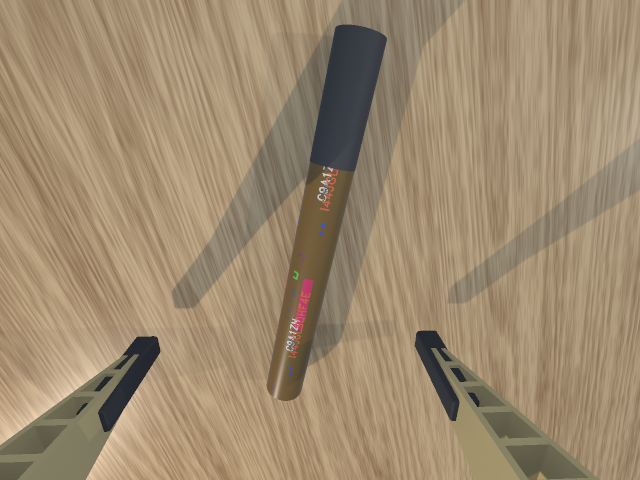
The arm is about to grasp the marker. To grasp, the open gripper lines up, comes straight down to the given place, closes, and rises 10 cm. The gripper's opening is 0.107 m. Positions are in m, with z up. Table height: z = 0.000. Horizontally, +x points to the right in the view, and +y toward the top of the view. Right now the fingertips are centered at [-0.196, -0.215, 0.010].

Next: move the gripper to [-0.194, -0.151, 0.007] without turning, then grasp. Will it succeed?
Yes.

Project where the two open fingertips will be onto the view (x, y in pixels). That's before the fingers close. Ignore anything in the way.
[138, 189] and [437, 187]

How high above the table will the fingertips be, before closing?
0.007 m
